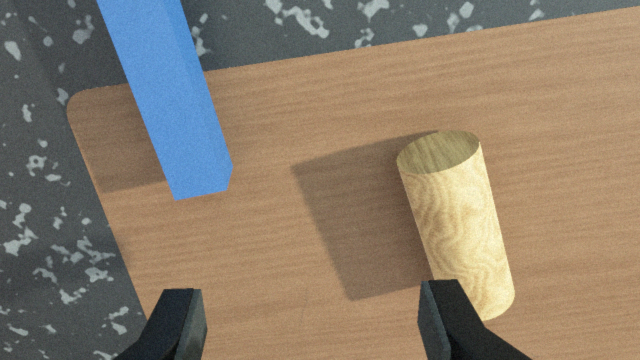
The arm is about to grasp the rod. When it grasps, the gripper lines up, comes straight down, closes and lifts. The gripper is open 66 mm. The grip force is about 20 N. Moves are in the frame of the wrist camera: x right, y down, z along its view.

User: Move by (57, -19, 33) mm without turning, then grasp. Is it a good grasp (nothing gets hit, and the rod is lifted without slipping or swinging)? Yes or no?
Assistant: No

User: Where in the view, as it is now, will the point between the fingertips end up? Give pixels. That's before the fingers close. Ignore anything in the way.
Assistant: (465, 232)

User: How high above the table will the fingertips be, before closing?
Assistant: 37 mm
